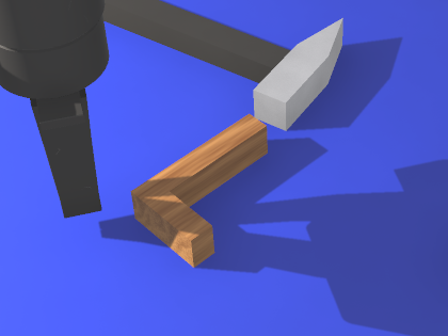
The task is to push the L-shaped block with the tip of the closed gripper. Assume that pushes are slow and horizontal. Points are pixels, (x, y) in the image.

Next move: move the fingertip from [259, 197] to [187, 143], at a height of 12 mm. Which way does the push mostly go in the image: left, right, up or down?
left

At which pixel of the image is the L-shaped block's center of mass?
[196, 187]

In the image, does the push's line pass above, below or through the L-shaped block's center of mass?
Above it

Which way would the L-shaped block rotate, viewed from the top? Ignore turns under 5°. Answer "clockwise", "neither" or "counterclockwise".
counterclockwise
